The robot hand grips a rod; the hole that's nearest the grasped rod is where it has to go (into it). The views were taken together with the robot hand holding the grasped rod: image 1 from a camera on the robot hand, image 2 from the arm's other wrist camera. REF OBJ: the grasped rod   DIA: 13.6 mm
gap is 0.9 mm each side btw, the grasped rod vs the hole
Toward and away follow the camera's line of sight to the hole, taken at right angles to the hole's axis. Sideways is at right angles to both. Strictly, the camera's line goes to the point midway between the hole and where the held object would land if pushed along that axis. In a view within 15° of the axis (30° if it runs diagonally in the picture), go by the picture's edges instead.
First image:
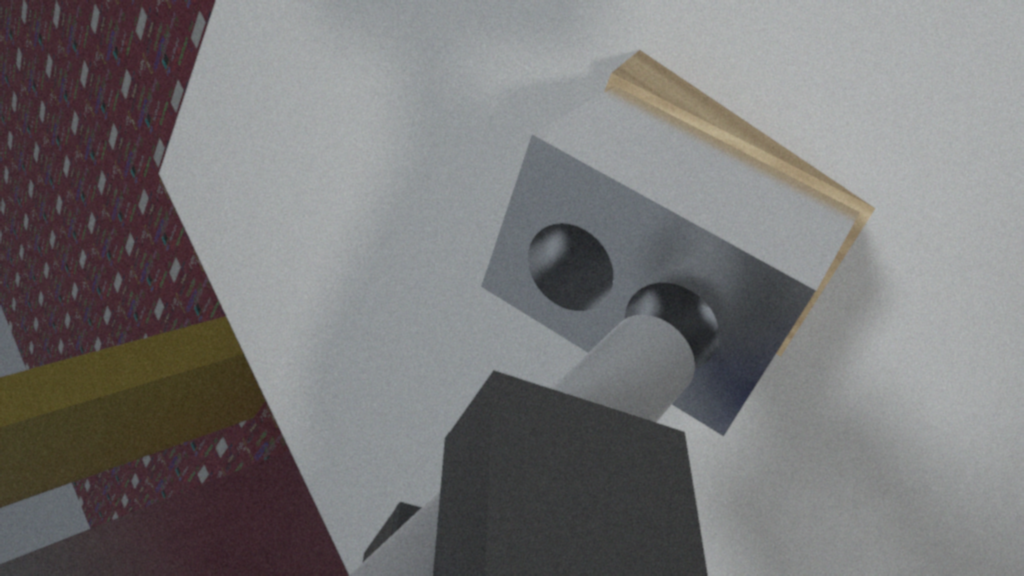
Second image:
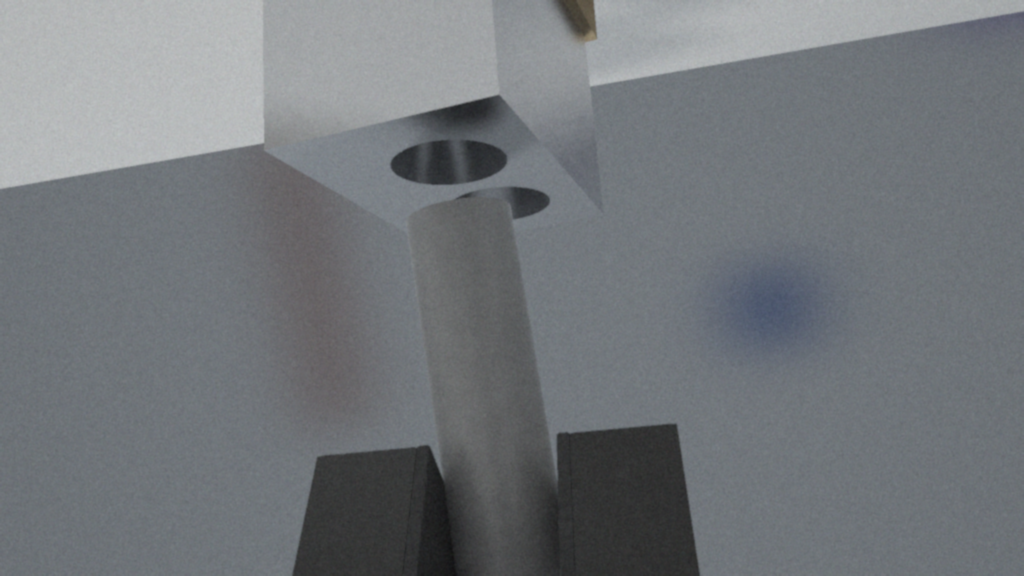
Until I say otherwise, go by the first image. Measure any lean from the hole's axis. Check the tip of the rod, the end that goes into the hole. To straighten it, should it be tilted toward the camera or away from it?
Away from it
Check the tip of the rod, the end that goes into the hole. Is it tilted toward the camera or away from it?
Toward the camera
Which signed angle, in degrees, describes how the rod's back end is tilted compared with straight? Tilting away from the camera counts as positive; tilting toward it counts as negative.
+4°
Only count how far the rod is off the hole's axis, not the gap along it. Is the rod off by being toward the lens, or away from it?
Away from the lens, 0.9 mm.
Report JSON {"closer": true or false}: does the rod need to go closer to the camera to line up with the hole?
{"closer": true}
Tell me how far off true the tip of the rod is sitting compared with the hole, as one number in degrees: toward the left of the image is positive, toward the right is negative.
-3°
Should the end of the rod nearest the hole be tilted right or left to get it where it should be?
left
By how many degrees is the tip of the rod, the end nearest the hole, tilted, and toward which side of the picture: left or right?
3° to the right
